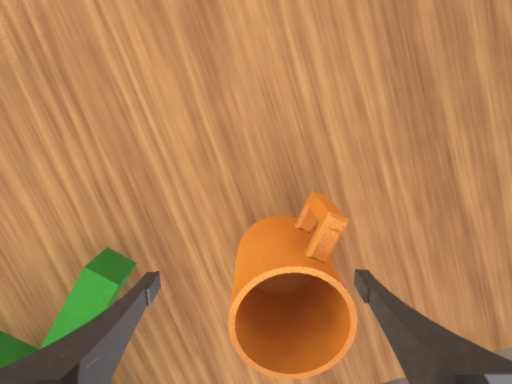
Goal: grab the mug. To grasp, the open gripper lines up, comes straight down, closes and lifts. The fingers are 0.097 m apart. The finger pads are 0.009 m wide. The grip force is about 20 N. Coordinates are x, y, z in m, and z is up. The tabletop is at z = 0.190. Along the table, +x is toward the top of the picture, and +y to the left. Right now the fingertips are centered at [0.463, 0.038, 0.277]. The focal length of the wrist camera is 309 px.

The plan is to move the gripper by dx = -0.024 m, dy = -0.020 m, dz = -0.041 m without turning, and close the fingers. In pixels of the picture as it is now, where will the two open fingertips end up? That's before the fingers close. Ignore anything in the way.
[213, 281] and [362, 279]

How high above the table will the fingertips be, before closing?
0.046 m

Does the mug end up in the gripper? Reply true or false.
true

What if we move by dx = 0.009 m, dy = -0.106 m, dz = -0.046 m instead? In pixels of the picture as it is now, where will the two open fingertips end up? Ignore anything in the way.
[345, 229] and [497, 228]

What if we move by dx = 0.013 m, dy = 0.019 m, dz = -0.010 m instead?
[127, 247] and [313, 244]

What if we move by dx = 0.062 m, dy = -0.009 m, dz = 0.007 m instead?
[165, 156] and [390, 153]

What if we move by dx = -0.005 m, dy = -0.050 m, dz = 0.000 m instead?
[260, 287] and [452, 285]

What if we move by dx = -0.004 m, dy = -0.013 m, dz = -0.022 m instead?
[196, 265] and [364, 263]

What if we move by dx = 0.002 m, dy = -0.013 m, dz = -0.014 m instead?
[191, 262] and [369, 260]

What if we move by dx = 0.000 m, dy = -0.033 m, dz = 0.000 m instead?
[225, 278] and [418, 276]

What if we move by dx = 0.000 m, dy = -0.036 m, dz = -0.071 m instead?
[238, 229] and [373, 228]
